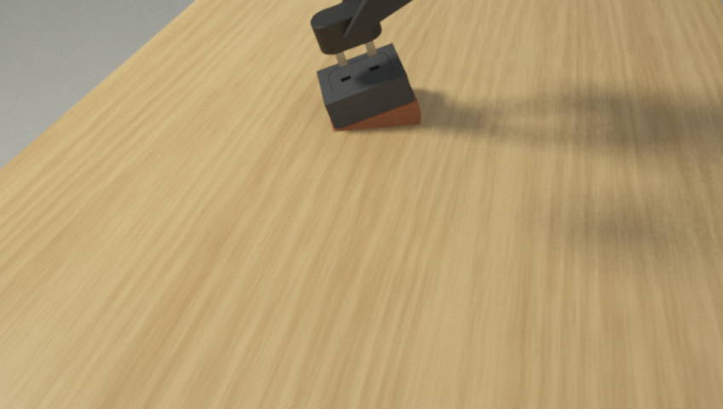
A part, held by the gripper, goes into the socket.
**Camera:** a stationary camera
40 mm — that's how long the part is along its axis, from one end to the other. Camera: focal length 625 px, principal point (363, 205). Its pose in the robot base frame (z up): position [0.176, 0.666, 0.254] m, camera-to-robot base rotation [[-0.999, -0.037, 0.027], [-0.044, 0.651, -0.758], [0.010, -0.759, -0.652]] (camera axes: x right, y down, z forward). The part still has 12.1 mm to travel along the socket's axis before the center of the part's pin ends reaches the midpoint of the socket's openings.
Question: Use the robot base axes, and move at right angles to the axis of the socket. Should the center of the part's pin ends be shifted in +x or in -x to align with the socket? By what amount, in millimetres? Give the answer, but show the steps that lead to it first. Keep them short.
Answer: Move right ≈ -1.9 mm, along [-0.93, -0.21, 0.31]
Move away from the camera ≈ 2.4 mm, along [0.22, -0.98, 0.00]
x: -1.9 × -0.93 + 2.4 × 0.22 = 2.3 mm
Answer: +x, 2.3 mm
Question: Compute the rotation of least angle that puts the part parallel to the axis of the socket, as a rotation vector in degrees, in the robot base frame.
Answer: [3, 1, -1]
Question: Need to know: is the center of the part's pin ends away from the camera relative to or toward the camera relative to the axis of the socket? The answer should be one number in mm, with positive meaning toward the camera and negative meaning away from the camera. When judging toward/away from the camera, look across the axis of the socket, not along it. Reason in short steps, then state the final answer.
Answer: Leading end at (358, 59), socket at (360, 73)
Gap along the axis ≈ 12.1 mm
Pushed straight in, it lands at (363, 73)
Its miss has a component of 1.7 px toward the camera
Scale that way ≈ 0.71 px/mm
Offset = 1.7 / 0.71 = 2.4 mm
Answer: 2.4
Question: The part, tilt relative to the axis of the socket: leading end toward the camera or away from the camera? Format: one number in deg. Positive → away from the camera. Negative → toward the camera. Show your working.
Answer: Leading end at (358, 59)
30 mm back along its center line: (345, 23)
If it were straight, that would be at (344, 22)
The difference has a component of 1.1 px toward the camera
At about 0.66 px/mm, that's 1.1 / 0.66 = 1.7 mm
Its tail end leans asin(1.7 / 30) = 3° that way, so its leading end points away from the camera
Answer: 3
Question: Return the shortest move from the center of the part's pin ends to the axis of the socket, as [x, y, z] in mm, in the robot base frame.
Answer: [2.3, -1.9, -0.6]
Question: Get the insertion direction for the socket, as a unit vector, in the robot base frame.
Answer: [-0.31, -0.07, -0.95]
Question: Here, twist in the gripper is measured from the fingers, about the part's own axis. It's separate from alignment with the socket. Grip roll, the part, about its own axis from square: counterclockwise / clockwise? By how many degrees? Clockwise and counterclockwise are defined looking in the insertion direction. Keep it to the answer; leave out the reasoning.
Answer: 0 deg
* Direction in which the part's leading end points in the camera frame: [0.28, 0.66, 0.70]
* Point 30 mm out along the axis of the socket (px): (347, 37)
